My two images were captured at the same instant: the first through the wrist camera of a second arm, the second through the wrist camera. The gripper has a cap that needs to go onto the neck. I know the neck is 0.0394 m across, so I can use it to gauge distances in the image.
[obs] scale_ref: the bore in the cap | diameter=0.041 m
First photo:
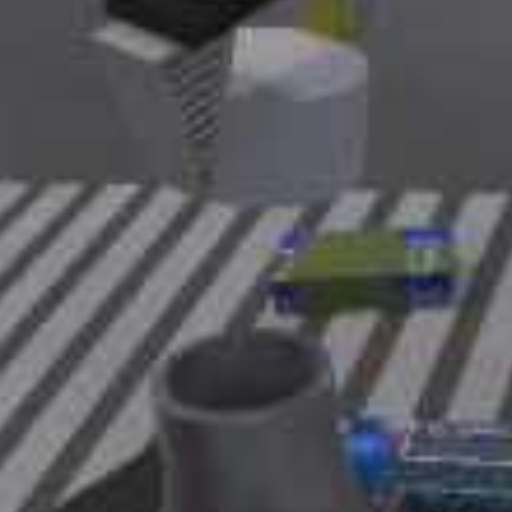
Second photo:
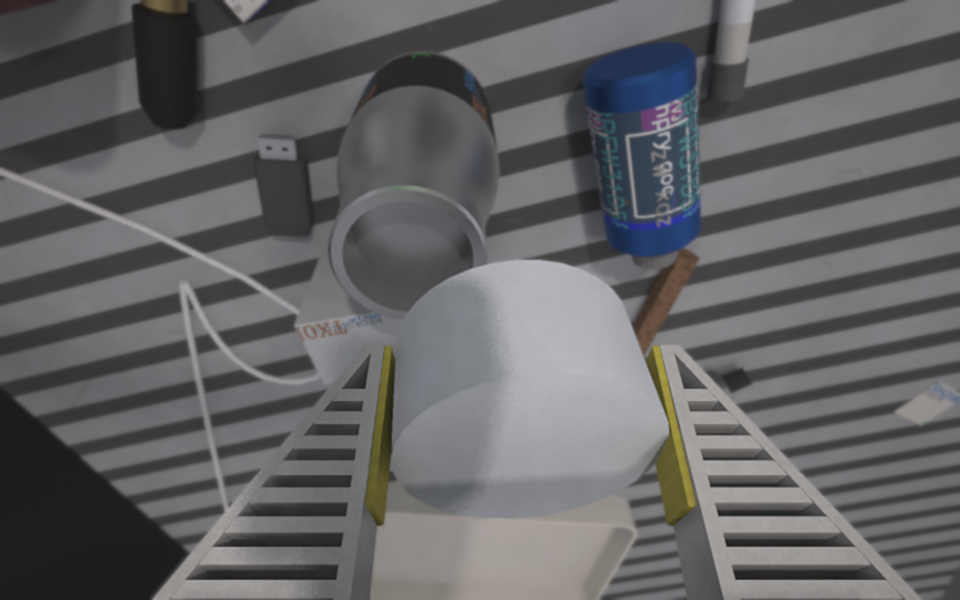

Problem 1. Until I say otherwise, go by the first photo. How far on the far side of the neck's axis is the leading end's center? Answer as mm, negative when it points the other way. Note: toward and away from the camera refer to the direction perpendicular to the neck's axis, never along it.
20.5
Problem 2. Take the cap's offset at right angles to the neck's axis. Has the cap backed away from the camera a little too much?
Yes
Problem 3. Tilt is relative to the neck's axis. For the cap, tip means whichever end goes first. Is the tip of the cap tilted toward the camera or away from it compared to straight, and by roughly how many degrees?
Away from the camera, 3°
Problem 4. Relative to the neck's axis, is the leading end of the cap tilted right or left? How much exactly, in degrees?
8 degrees left
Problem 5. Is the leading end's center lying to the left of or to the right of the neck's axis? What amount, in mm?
10.2 mm right
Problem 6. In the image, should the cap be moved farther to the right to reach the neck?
No
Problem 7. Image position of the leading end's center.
(260,164)
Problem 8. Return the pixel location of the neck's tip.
(240,371)
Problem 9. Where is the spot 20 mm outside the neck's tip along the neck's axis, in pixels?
(227,287)
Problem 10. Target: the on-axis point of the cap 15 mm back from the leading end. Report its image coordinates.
(262,98)
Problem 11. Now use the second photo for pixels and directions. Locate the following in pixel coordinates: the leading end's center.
(512,347)
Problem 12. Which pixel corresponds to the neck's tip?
(408,260)
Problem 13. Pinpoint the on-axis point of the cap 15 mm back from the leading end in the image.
(523,414)
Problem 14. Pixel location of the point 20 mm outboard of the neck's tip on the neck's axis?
(402,309)
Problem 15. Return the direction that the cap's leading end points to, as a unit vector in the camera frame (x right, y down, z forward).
[-0.08, -0.70, 0.71]
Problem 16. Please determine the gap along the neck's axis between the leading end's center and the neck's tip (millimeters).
37.7
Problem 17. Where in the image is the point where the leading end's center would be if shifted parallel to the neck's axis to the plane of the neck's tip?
(499,244)
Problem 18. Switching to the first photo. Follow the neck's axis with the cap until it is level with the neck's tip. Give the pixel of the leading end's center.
(280,319)
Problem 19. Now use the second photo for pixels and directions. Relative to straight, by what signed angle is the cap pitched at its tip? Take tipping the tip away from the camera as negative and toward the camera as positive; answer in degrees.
+8°
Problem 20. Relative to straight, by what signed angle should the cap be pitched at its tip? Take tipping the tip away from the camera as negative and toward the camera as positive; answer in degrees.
-8°
